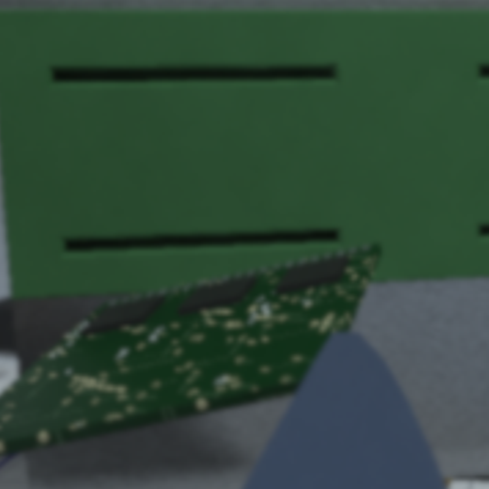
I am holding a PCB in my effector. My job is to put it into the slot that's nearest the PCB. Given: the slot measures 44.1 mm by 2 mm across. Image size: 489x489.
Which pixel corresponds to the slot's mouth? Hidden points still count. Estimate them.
(204,242)
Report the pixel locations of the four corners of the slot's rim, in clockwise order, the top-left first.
(64,241), (338,231), (339,243), (64,253)
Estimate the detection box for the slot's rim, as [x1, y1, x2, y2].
[64, 231, 339, 253]
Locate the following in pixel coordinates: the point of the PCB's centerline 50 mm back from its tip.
(166,371)
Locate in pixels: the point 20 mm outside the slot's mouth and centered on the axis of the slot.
(212,262)
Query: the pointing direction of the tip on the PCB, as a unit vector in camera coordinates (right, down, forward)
[0.02, -0.28, 0.96]
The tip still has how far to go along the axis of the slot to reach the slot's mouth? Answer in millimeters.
Unclear when looking along the axis: roughly 4 to 28 mm. A side view would settle it.
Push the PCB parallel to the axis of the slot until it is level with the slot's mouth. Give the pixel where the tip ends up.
(235,259)
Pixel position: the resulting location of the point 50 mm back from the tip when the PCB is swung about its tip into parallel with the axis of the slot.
(276,352)
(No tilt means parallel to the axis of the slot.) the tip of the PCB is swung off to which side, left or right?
right
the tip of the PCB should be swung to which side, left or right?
left
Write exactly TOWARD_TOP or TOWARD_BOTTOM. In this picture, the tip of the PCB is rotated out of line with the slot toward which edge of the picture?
TOWARD_TOP
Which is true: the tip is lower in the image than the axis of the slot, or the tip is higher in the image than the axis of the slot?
Lower
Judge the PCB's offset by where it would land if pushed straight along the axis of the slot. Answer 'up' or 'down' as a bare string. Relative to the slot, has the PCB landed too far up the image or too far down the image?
down
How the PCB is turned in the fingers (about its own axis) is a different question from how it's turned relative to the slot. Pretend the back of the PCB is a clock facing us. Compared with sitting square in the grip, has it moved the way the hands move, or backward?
It has moved backward, 13°.
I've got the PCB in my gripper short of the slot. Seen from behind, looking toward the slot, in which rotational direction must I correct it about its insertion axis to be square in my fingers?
Clockwise
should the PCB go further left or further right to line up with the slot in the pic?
further left
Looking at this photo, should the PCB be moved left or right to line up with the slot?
It should be moved left.
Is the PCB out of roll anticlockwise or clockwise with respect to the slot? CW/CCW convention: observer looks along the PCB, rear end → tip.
Anticlockwise
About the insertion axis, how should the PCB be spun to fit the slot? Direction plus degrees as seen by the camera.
CW 13°
